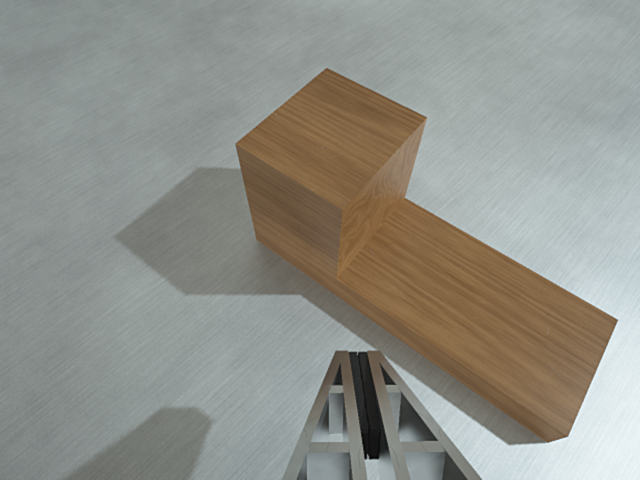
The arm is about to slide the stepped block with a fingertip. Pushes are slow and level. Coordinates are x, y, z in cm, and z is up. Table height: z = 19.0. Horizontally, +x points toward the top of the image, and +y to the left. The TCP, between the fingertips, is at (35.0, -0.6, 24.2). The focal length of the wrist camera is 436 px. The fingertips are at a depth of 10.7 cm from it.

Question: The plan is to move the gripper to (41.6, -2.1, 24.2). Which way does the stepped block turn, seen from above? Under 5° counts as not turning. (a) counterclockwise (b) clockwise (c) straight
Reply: c

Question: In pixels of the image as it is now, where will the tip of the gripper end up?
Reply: (392, 161)

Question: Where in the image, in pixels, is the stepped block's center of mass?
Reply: (377, 226)
